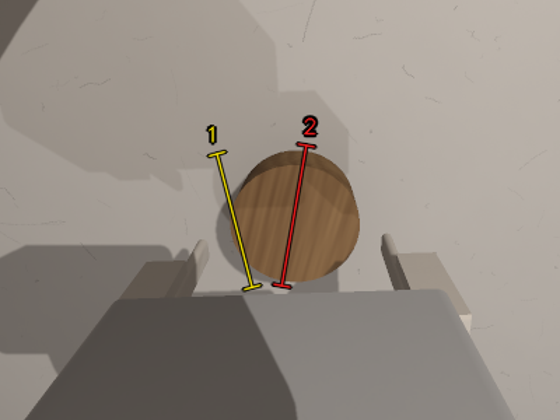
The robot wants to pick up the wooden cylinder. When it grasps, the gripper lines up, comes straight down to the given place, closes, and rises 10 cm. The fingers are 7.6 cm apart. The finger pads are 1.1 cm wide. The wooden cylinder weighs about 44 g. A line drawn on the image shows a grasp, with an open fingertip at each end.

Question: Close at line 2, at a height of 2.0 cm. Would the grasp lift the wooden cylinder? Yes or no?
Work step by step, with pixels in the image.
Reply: Open fingertips: [281, 285] and [306, 145]
Way in: clear.
The fingers overlap it by 0.5 cm from their tips.
Width at the pads: 6.0 cm
Once gripped, the pads press on it head-on.
Weight: about 44 g
Center of mass: [296, 215], 0.2 cm horizontally from the middle of where it's gripped
The pads can hold that.
Answer: Yes
